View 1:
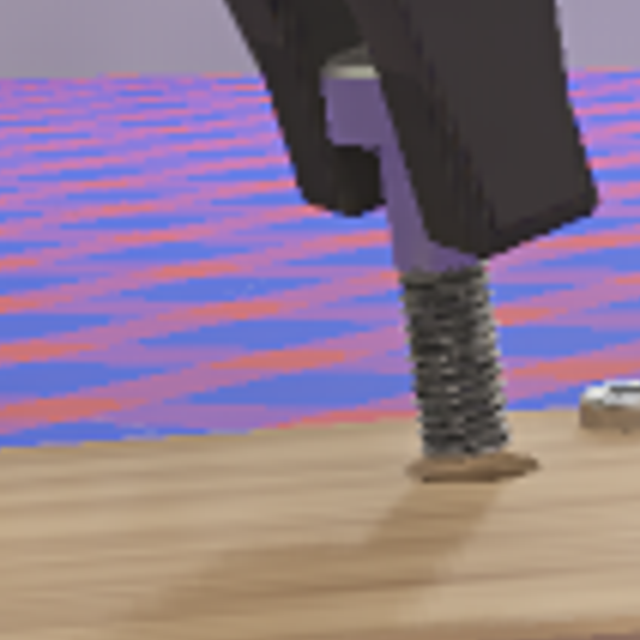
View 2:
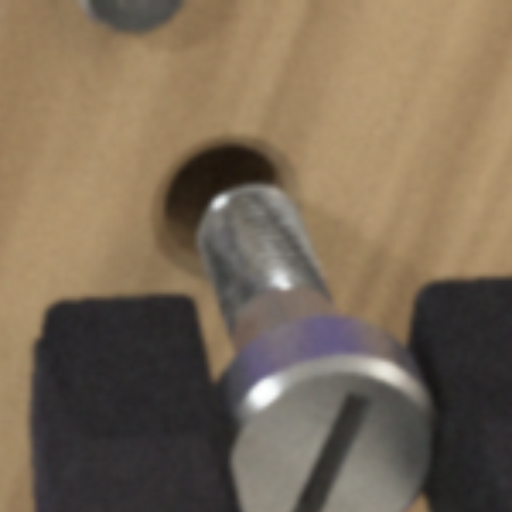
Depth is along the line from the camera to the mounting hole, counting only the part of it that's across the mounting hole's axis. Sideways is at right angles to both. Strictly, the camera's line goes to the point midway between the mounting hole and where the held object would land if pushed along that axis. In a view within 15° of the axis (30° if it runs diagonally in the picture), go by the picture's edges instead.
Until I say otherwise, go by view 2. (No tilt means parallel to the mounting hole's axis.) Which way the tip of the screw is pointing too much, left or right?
It points too much to the right.
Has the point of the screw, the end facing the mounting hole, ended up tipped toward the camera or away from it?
Toward the camera
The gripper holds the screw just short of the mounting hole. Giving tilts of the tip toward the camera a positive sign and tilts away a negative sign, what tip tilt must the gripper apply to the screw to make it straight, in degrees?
-4°
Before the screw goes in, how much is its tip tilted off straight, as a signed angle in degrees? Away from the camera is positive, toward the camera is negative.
-4°
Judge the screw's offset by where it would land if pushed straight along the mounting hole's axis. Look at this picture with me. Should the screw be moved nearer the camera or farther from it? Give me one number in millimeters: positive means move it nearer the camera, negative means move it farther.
+1 mm
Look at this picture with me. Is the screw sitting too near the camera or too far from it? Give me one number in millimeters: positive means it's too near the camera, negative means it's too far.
-1 mm
